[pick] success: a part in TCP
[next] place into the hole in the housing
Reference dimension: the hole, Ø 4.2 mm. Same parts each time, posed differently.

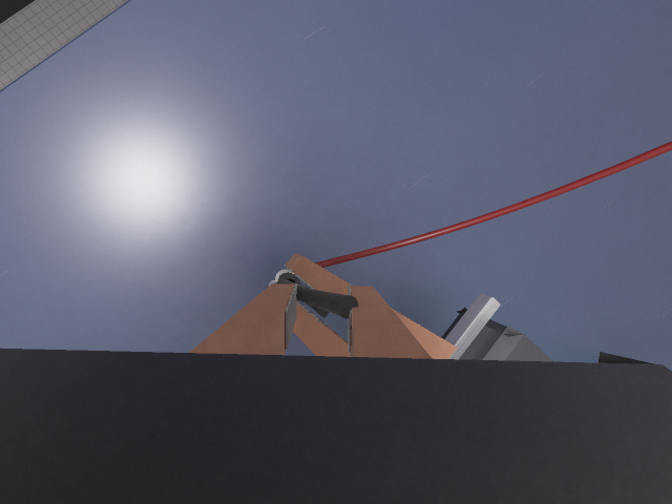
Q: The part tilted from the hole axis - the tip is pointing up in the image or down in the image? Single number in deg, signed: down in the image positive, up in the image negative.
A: -1
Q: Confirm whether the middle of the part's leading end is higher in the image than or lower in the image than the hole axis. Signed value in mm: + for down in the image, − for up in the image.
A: 0.1
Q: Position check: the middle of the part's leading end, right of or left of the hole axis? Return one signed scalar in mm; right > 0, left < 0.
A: -5.5
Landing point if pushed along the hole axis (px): [273, 285]
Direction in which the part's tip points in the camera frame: [-0.50, -0.05, 0.87]

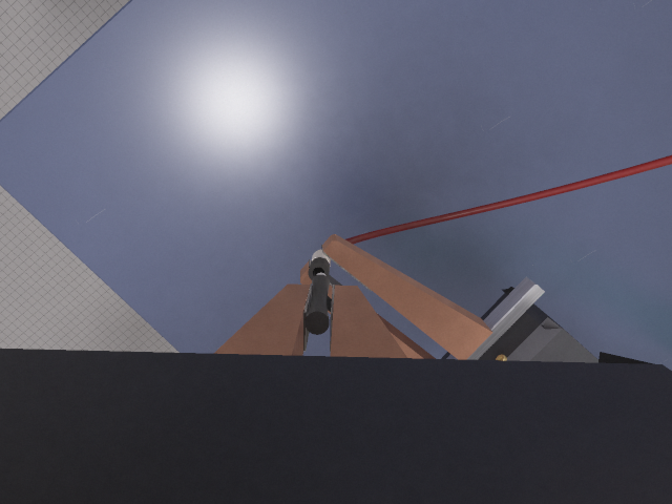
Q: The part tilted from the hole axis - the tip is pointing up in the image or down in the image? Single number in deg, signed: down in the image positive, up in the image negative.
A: 3
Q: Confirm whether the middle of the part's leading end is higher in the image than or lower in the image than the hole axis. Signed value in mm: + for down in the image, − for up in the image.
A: 0.2
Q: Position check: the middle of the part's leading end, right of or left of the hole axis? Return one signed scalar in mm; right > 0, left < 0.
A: 1.2
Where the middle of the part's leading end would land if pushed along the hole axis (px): [321, 273]
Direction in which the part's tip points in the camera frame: [-0.03, -0.17, 0.98]

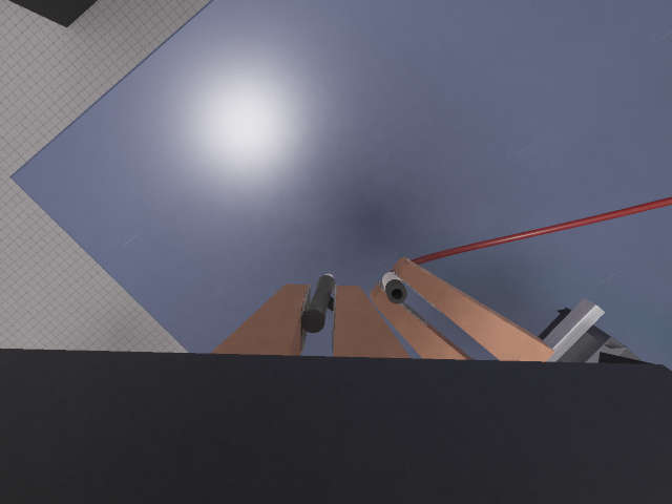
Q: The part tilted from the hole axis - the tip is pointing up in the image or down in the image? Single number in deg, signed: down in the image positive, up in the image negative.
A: 1
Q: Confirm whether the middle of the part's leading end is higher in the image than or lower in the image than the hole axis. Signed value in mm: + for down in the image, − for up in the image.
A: -8.8
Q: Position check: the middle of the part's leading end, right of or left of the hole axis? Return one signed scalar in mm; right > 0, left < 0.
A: -25.5
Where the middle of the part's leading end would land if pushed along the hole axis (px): [329, 271]
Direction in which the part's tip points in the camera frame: [0.04, -0.15, 0.99]

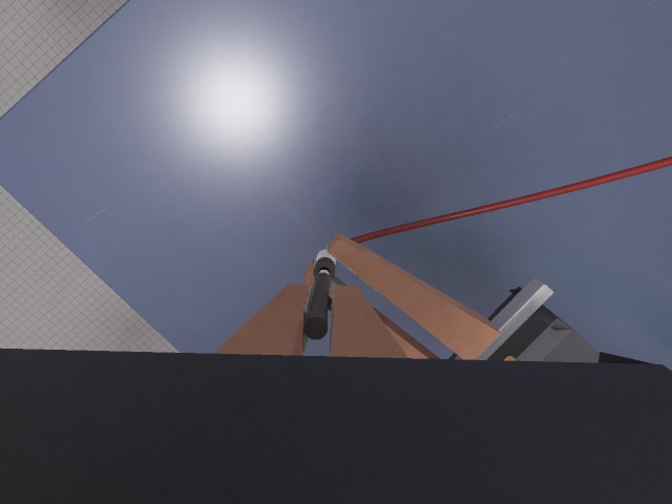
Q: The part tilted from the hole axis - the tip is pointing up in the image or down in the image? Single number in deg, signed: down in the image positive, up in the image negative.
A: 0
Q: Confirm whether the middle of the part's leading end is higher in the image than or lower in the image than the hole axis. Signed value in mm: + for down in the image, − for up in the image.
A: 0.0
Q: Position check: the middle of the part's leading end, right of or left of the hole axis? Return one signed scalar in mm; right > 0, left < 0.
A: 0.0
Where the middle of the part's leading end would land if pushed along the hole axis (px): [324, 272]
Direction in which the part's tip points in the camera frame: [0.00, -0.22, 0.98]

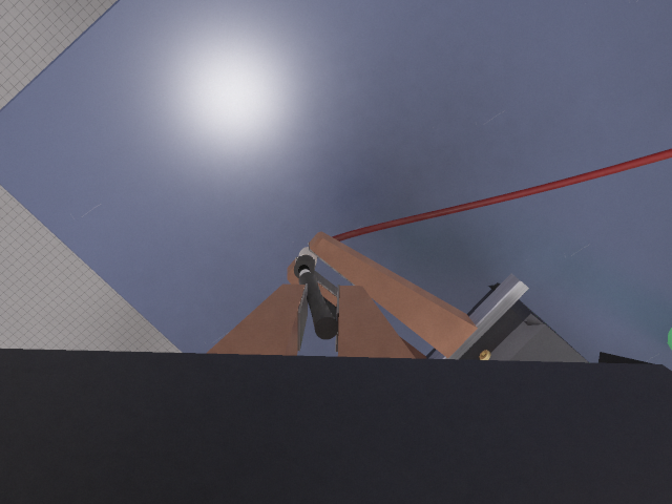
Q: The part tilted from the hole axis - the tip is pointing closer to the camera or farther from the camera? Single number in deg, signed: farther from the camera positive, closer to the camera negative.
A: 3
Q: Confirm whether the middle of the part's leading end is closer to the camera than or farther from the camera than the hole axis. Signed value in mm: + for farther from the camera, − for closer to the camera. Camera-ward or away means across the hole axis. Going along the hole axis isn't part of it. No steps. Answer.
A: -1.4
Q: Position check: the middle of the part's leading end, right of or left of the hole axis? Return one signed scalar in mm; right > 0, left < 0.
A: 0.9
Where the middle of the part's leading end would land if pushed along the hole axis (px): [307, 267]
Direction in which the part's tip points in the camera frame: [-0.18, -0.22, 0.96]

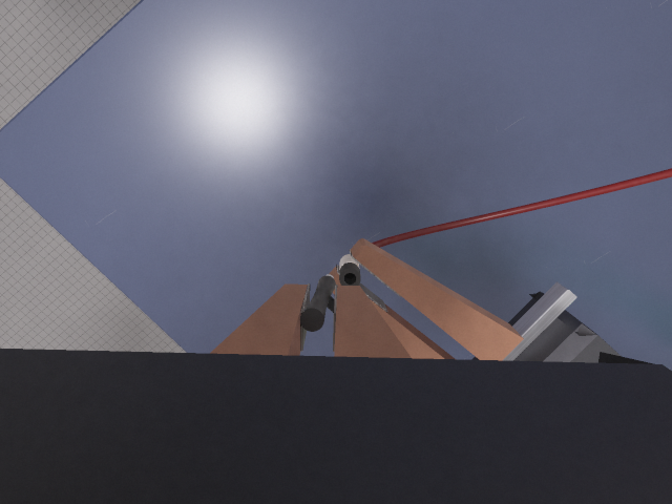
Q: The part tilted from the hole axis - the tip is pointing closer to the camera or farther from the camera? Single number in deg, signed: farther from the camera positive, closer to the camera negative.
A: 4
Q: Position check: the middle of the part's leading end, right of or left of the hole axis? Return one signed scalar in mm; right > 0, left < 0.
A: -7.4
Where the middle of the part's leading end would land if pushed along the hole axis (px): [328, 278]
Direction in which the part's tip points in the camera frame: [0.05, -0.14, 0.99]

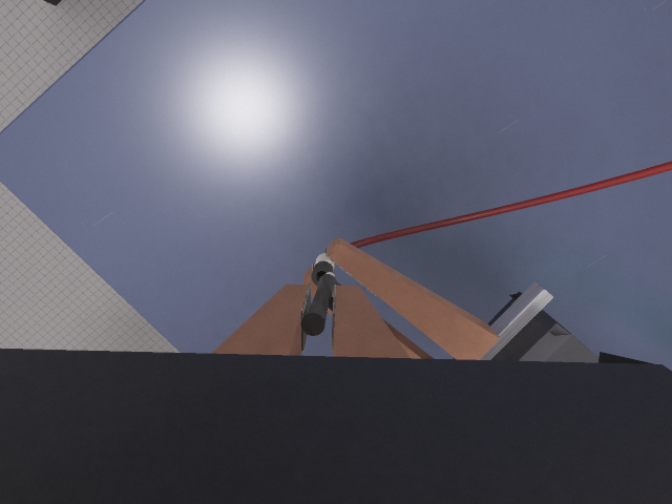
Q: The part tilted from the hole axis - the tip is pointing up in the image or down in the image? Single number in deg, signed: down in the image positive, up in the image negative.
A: 1
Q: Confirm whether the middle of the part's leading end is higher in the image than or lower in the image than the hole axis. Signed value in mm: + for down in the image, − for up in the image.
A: -0.6
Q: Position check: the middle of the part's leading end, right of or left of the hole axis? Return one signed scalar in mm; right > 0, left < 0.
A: 2.9
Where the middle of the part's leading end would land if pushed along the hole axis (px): [330, 275]
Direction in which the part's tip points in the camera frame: [0.05, -0.18, 0.98]

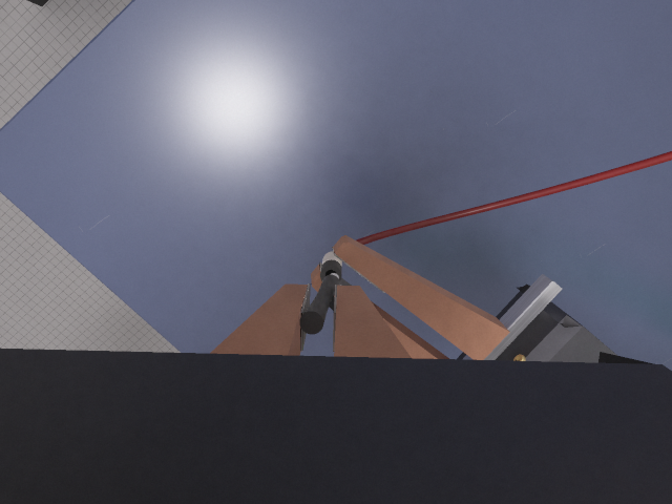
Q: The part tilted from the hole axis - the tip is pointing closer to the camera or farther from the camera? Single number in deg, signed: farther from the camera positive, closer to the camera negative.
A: 2
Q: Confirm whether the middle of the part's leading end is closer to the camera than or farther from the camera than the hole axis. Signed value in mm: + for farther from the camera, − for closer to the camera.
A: 0.4
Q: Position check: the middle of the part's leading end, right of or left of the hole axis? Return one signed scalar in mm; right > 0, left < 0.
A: 1.0
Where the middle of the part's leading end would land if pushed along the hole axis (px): [333, 277]
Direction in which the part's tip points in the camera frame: [0.09, -0.17, 0.98]
